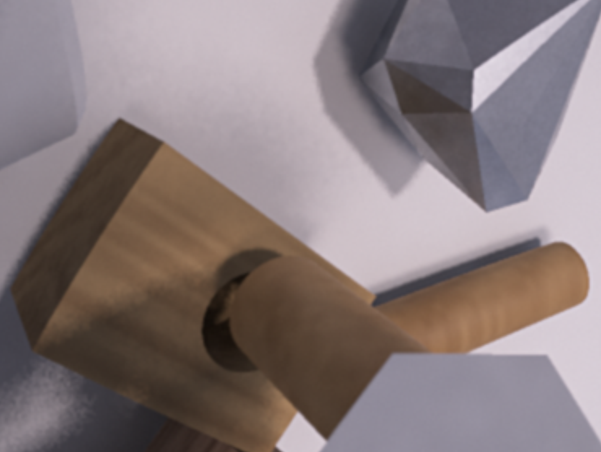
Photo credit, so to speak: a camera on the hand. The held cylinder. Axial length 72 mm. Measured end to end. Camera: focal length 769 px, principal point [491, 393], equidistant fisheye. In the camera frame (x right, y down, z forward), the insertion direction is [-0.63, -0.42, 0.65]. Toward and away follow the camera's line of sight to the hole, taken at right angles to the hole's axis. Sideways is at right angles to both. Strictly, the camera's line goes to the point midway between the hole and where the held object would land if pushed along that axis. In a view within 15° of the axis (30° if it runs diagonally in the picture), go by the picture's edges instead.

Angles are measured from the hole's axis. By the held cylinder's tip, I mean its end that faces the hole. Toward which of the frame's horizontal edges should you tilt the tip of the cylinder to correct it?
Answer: Toward the bottom edge
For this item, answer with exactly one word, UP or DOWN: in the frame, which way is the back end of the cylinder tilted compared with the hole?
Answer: DOWN
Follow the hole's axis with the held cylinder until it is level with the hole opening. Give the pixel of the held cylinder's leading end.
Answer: [258, 290]
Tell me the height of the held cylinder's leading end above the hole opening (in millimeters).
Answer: 7.5
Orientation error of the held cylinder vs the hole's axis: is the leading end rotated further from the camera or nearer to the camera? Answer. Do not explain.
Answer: nearer
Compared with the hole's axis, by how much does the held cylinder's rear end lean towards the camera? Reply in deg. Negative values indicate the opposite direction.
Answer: -4
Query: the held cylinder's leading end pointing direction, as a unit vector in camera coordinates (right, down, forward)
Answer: [-0.63, -0.48, 0.61]
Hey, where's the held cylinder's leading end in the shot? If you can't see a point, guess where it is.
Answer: [279, 306]
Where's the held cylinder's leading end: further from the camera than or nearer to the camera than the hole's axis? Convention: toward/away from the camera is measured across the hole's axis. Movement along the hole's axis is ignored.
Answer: nearer
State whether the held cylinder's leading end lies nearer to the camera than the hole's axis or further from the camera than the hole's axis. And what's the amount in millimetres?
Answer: 2.9 mm nearer
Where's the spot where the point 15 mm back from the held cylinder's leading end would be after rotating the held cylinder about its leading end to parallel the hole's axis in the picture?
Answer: [328, 346]
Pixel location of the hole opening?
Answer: [251, 323]
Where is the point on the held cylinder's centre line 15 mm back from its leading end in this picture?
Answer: [329, 352]
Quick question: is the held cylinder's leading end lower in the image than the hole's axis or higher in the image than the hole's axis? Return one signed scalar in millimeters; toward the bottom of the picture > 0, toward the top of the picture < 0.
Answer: -4.5
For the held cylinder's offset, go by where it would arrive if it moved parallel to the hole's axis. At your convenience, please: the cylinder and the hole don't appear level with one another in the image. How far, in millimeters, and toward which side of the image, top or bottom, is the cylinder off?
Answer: Toward the top, 4.5 mm
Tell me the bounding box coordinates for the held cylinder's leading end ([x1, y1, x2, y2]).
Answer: [232, 259, 323, 352]
